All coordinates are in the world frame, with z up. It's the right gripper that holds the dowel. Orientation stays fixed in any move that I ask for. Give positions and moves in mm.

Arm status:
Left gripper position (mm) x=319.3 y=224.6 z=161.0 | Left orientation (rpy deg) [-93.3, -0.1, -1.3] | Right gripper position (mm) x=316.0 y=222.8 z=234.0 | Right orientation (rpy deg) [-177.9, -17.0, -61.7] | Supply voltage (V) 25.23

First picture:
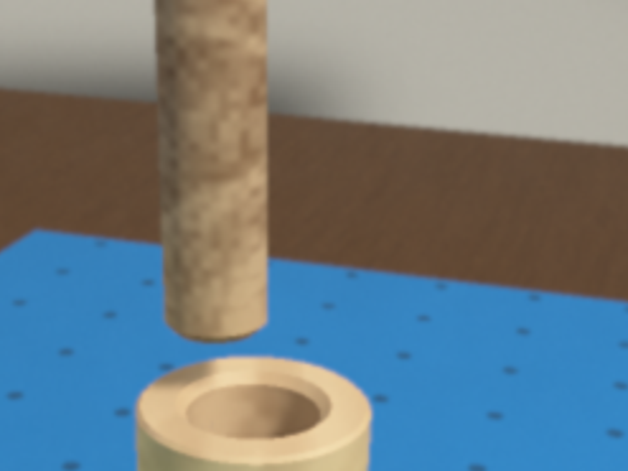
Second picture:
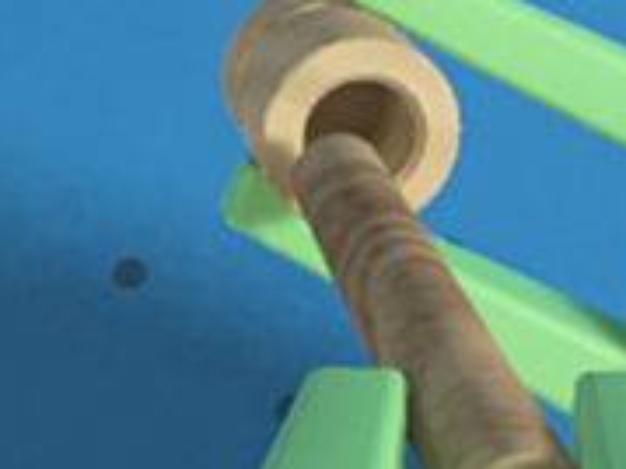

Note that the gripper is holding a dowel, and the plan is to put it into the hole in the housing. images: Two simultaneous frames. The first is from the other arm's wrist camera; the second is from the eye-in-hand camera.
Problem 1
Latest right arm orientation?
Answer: [-177.9, -17.0, -61.7]
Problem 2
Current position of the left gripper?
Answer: x=319.3 y=224.6 z=161.0
